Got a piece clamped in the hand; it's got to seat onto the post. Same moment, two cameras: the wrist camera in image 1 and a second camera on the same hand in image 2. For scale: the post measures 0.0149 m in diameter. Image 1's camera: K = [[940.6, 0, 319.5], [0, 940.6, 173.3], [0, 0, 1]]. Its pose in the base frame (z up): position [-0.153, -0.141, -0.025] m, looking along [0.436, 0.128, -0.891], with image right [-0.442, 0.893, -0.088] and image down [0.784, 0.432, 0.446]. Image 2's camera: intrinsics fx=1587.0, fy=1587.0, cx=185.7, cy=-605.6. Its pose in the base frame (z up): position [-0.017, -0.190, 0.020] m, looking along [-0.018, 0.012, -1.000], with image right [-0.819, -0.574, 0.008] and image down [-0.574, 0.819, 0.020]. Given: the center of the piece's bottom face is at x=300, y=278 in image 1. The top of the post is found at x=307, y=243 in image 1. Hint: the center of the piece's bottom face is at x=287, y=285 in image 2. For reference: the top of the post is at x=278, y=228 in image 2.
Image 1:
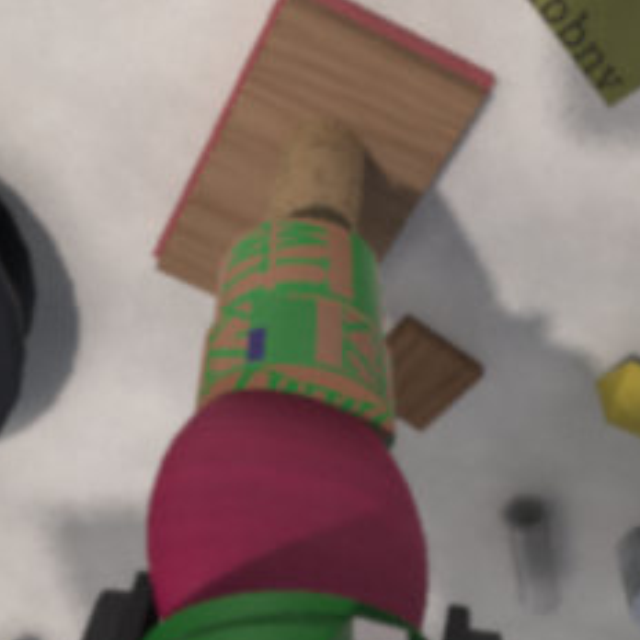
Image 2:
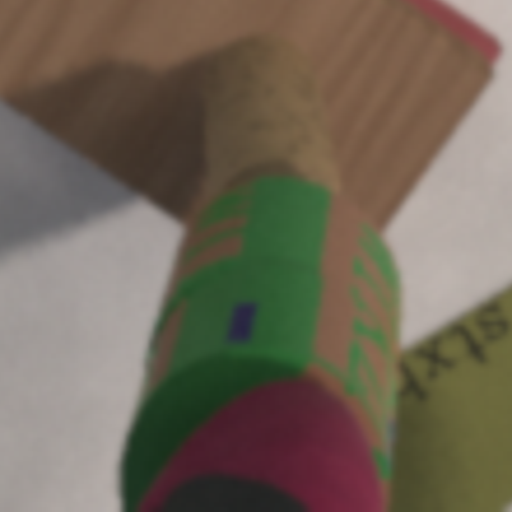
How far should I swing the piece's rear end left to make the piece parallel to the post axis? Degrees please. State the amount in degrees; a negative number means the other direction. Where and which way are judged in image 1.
6
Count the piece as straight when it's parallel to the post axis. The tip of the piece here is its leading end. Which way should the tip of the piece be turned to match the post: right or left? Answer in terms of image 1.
Right
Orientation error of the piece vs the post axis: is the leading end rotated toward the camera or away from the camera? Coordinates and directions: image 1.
toward
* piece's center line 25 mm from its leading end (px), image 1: x=295, y=416
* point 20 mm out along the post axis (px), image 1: x=292, y=318
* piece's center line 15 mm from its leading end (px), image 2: x=268, y=387
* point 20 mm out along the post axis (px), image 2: x=291, y=343
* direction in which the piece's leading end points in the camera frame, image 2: [0.17, -0.08, 0.98]
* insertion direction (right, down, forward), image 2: [-0.01, -0.02, 1.00]
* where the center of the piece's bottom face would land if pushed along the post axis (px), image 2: x=280, y=229
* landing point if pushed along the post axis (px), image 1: x=307, y=241
